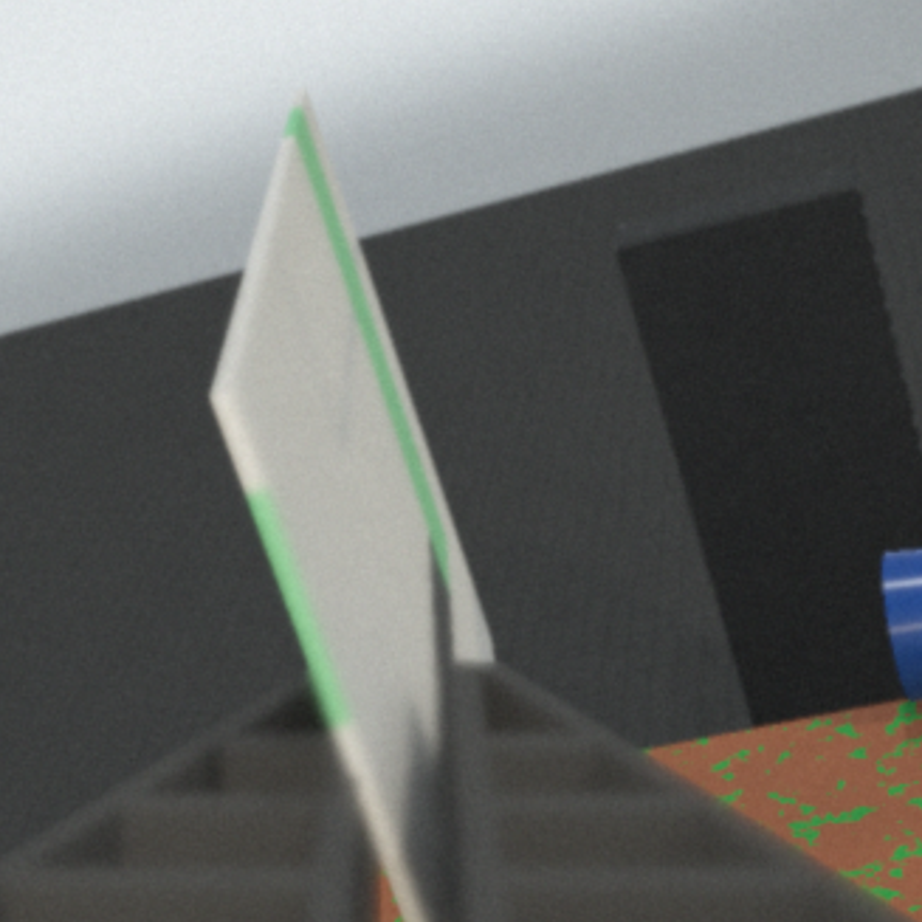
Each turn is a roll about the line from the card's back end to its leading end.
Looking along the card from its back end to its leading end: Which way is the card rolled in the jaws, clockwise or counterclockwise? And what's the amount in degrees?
counterclockwise, 18 deg
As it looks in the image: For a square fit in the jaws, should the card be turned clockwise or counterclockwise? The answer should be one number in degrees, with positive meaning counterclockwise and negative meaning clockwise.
-18
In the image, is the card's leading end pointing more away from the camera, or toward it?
away
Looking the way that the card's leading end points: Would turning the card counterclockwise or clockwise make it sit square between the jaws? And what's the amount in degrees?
clockwise, 18 deg
